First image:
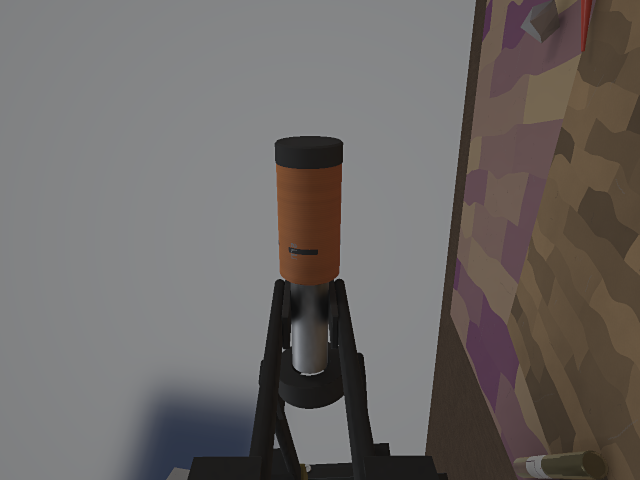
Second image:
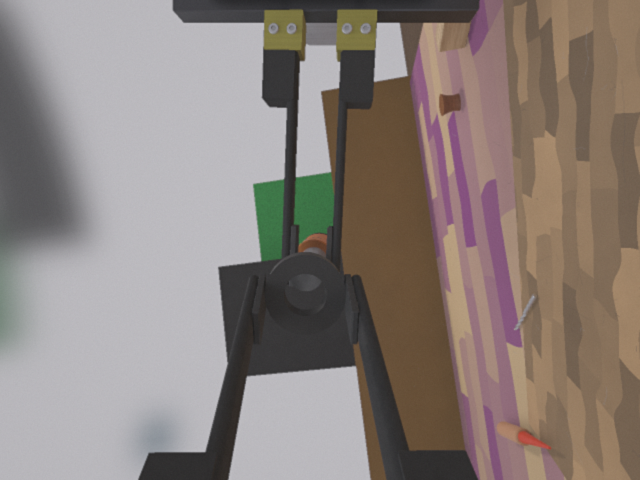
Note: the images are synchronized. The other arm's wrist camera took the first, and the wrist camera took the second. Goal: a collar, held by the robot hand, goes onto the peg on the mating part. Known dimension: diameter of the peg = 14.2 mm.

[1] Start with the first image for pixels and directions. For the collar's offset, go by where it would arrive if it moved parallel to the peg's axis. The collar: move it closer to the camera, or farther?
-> Closer
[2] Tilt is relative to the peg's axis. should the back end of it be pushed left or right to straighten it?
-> left
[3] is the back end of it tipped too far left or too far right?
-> right
